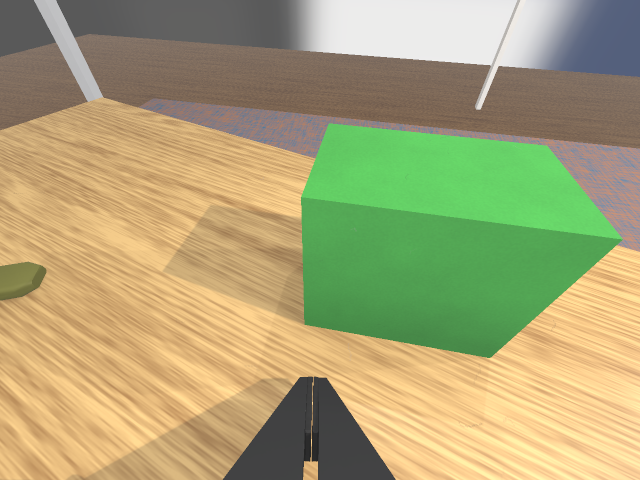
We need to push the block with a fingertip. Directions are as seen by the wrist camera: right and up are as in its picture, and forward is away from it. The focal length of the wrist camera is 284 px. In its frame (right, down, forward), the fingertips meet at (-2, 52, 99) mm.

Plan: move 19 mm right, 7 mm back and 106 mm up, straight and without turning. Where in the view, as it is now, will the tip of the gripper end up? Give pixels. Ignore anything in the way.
(369, 73)

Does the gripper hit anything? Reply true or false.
true

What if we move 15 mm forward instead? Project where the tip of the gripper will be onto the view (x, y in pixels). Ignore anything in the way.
(313, 369)

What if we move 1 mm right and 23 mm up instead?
(314, 323)
